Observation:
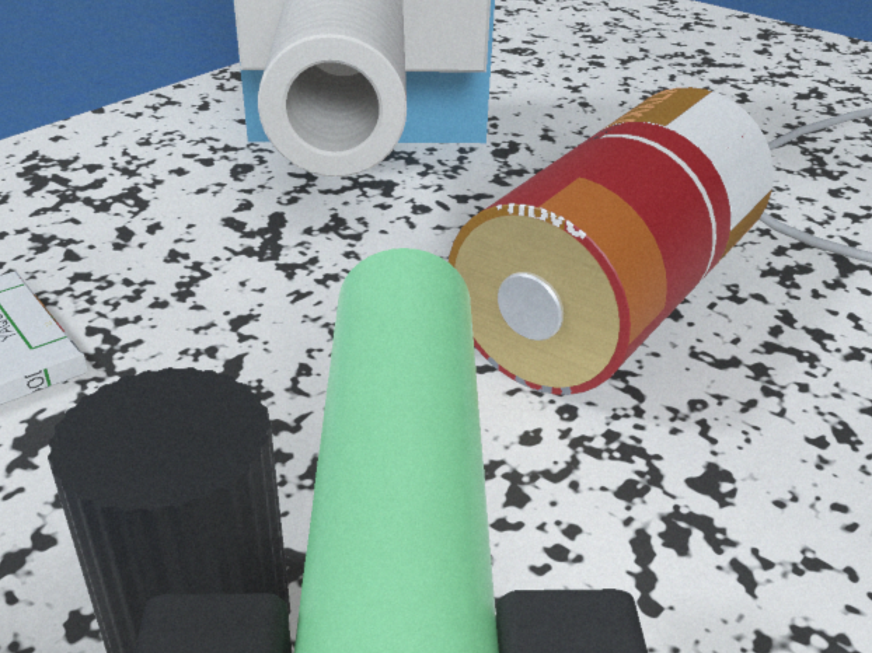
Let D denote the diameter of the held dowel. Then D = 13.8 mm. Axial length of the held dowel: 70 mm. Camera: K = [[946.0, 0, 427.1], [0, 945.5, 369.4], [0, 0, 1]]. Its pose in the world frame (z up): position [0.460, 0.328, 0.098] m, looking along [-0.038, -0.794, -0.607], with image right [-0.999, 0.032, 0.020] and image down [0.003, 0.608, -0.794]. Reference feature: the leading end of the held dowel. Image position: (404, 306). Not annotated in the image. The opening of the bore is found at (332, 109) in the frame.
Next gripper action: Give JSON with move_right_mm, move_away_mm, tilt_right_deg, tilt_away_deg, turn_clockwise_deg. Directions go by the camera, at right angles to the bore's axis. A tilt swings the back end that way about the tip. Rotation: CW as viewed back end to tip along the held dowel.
{"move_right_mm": -10.2, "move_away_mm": 3.5, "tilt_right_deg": 1, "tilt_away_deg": 0, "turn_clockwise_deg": 0}
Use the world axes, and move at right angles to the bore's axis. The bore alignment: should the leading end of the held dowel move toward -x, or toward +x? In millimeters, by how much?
10 mm +x
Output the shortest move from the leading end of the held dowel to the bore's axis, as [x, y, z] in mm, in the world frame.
[10.4, 0.0, -2.8]
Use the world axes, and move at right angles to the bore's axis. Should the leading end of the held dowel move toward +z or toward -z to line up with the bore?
-z
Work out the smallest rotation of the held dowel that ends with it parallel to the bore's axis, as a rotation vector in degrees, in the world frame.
[-1, 0, 1]
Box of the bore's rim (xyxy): [285, 63, 378, 152]
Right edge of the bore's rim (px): (379, 113)
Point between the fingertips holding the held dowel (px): (392, 629)
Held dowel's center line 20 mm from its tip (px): (401, 431)
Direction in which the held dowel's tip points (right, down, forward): [-0.01, -0.60, 0.80]
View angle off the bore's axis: 22 degrees
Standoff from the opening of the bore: 59 mm
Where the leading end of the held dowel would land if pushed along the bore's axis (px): (399, 92)
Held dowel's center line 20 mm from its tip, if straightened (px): (407, 432)
